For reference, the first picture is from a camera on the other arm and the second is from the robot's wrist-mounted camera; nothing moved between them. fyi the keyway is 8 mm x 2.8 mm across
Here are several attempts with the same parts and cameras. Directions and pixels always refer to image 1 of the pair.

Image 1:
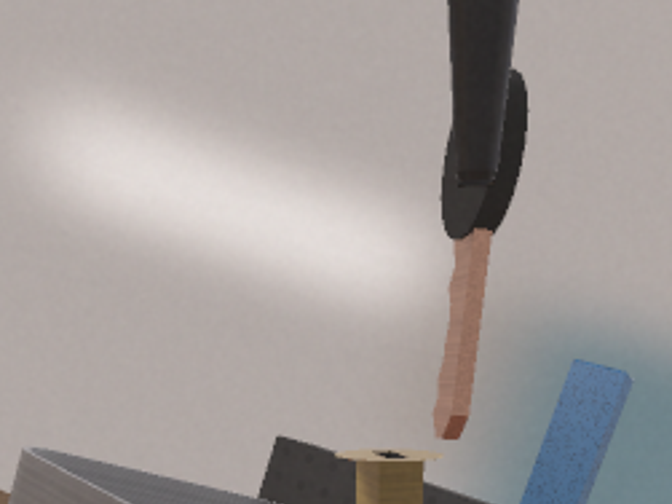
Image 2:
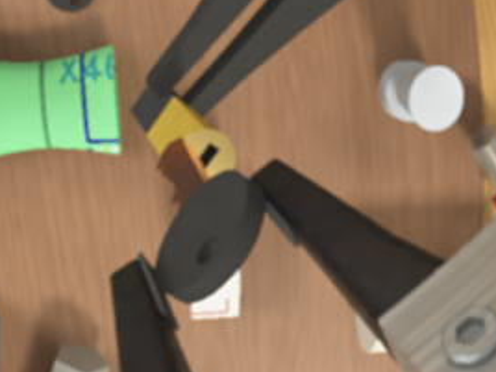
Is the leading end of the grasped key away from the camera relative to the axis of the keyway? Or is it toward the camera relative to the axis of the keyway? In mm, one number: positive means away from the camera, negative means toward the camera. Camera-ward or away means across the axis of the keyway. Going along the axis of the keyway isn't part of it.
3.5
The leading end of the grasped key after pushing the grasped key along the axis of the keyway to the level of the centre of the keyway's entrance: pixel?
[446, 452]

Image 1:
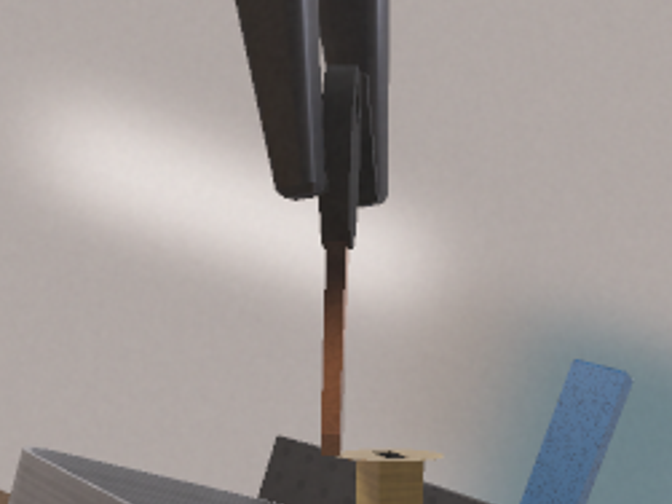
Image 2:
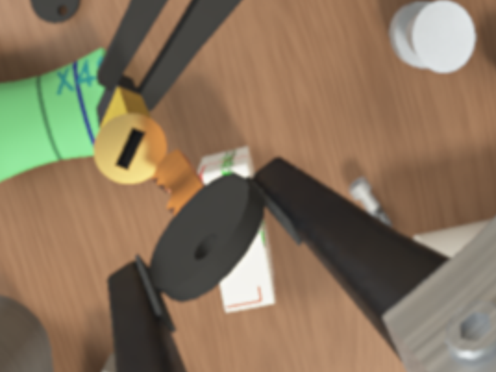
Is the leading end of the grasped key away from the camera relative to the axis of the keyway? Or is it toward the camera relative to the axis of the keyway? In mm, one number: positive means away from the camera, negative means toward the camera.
-1.8
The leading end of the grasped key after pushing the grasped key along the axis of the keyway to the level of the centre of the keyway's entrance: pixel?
[331, 456]

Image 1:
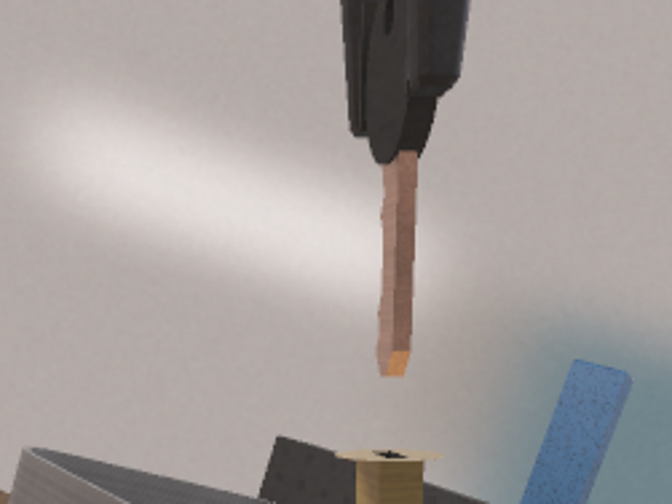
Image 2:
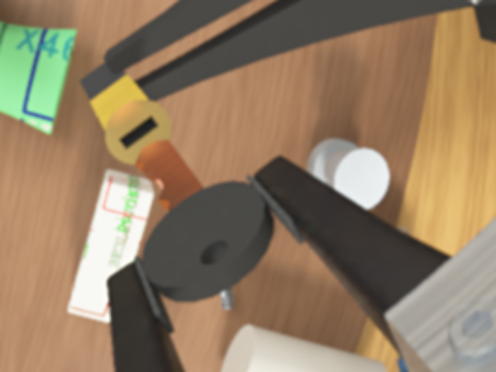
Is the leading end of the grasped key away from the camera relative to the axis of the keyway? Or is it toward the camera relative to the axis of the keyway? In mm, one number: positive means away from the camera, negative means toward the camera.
0.0
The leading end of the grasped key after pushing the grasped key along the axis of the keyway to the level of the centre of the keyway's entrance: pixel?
[389, 455]

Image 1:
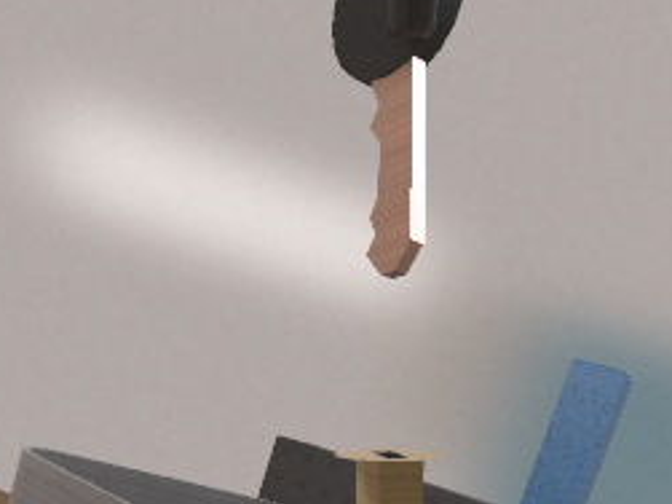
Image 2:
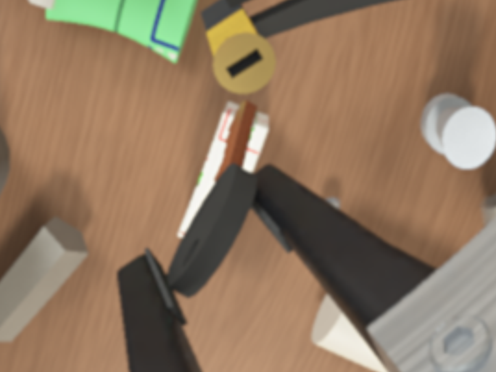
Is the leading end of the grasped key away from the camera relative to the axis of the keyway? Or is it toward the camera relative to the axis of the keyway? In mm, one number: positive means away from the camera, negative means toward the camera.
3.3
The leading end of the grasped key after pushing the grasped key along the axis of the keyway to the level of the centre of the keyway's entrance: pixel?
[387, 452]

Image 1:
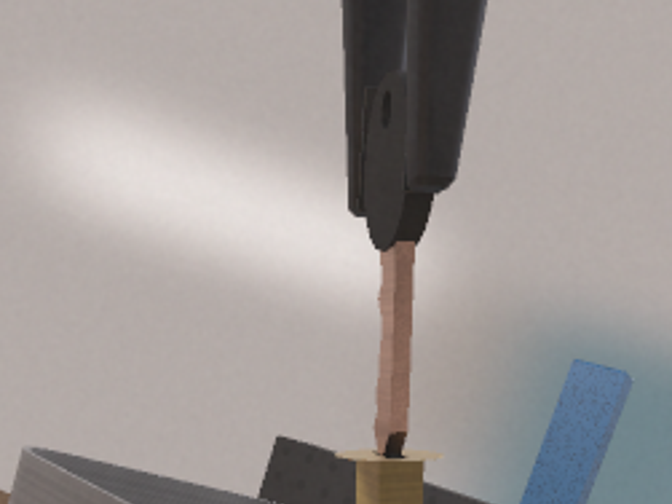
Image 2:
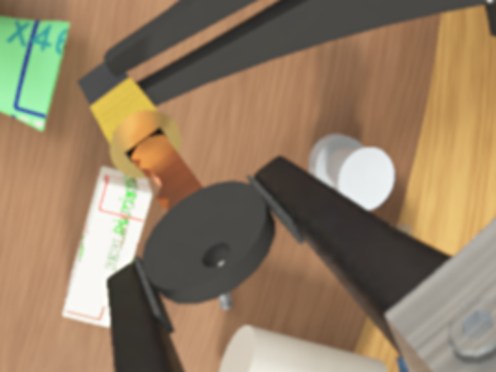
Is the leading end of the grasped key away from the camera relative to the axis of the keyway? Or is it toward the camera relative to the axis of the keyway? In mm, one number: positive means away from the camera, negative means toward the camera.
0.0
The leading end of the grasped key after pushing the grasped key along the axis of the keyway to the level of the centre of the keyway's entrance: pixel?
[389, 455]

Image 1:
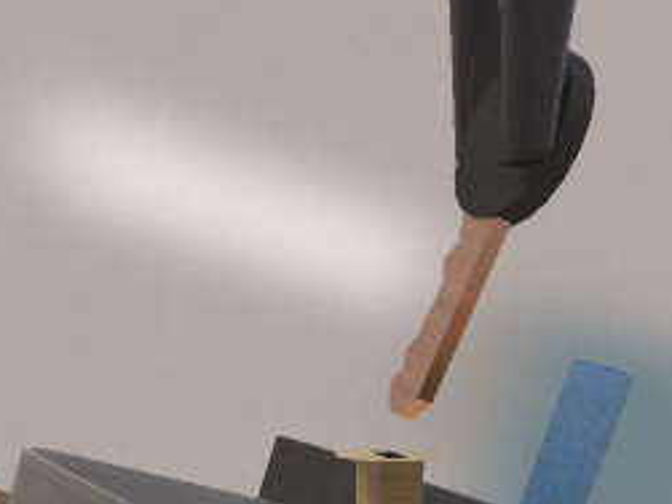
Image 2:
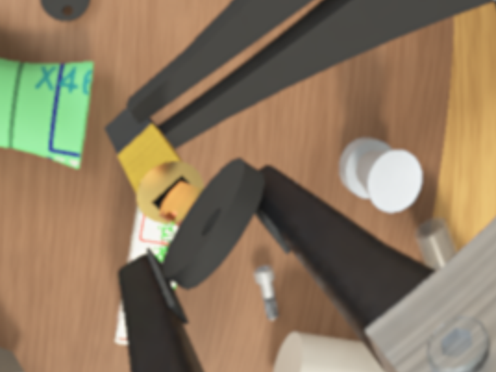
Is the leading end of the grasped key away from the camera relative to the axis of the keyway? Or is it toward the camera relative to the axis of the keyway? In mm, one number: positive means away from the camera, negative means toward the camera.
0.7
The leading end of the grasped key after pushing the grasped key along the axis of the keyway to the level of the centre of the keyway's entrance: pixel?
[399, 454]
